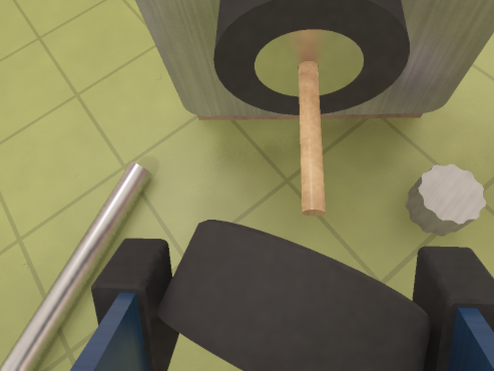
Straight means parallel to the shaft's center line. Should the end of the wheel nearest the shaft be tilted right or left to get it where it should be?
left
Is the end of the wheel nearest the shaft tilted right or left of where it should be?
right
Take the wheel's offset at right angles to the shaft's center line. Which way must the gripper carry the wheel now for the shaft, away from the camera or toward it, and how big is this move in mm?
Toward the camera, 5 mm.
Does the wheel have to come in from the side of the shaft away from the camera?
Yes
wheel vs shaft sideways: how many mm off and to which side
2 mm, left
